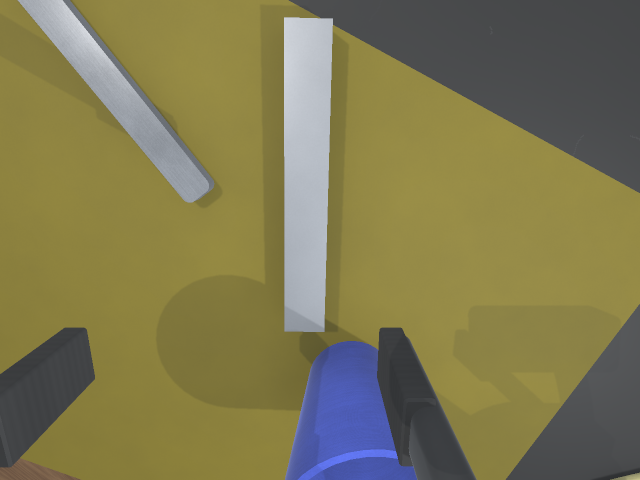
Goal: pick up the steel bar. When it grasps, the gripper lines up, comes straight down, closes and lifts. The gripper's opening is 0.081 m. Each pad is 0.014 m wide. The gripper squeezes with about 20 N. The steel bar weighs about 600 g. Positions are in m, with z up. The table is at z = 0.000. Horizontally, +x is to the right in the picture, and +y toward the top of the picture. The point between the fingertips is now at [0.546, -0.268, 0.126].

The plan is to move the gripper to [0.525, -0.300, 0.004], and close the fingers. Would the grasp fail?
Yes.
